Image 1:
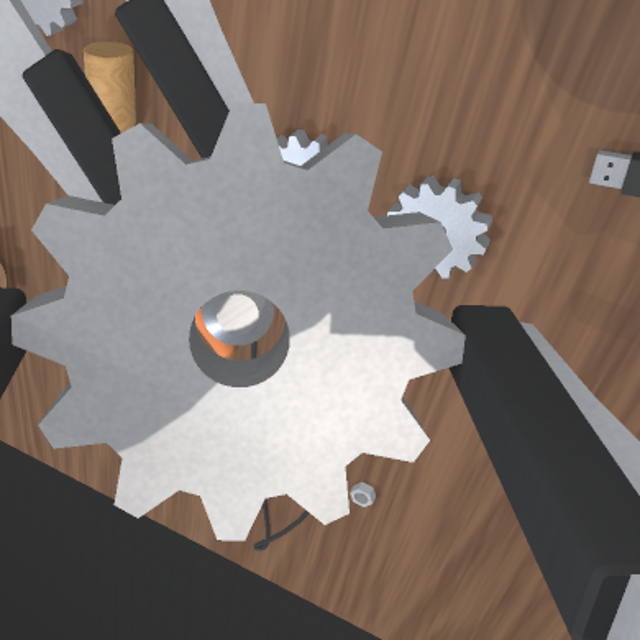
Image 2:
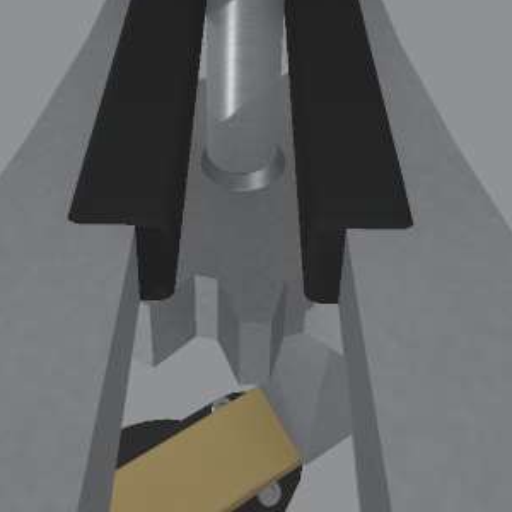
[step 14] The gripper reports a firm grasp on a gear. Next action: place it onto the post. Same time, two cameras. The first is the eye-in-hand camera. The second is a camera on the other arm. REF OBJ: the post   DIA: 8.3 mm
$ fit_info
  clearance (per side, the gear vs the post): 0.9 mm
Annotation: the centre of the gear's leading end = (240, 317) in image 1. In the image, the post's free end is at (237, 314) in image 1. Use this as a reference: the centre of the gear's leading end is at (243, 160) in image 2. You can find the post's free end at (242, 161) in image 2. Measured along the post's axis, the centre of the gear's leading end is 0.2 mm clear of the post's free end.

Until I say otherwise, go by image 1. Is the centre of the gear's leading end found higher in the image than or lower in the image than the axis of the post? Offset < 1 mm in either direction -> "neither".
neither
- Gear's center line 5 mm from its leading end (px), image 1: (239, 328)
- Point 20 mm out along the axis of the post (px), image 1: (234, 369)
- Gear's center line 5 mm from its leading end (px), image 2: (242, 192)
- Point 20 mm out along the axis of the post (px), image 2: (239, 278)
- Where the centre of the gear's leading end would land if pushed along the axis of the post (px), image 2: (243, 159)
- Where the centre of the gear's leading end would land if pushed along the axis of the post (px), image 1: (240, 317)
